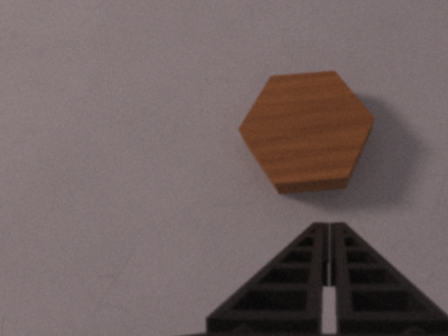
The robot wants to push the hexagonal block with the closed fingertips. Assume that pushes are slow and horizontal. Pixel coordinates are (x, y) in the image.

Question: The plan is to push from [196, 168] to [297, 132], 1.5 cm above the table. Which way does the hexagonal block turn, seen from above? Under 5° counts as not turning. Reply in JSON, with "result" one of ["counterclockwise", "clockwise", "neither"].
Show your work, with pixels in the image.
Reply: In the image, it goes mostly right.
The center of mass is at [307, 130].
The push's line passes through the center of mass.
Pushing right, through the center of mass, slides it with almost no turn.
Answer: {"result": "neither"}
